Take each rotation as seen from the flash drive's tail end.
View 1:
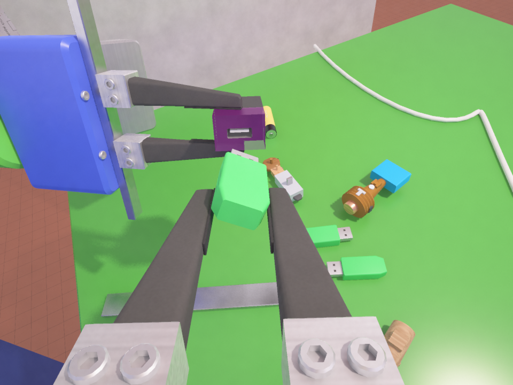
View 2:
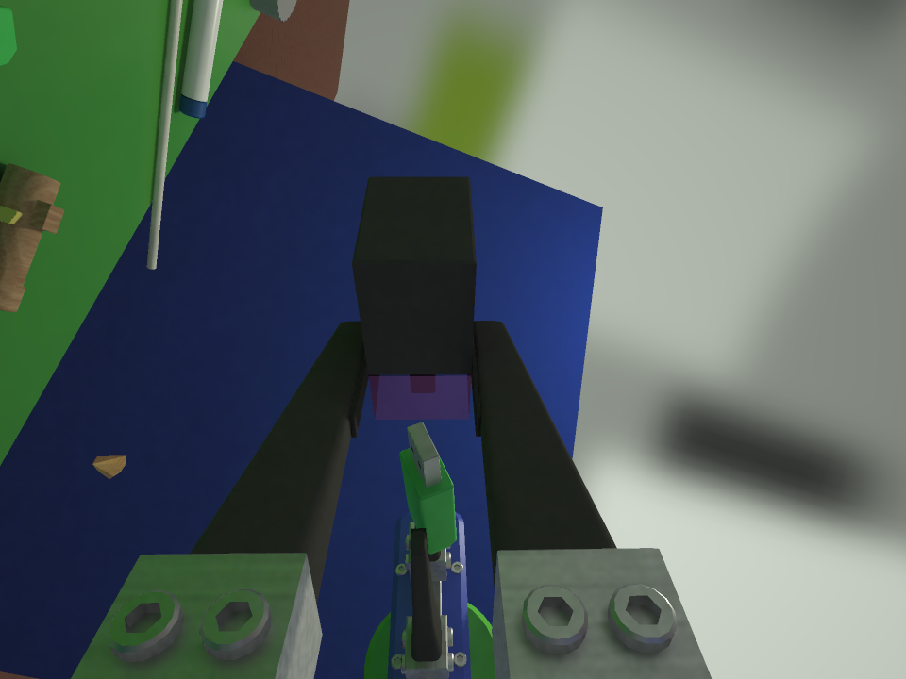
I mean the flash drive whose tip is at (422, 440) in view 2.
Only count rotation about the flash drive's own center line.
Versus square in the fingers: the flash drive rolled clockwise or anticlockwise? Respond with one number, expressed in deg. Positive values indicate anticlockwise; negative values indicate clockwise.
-21
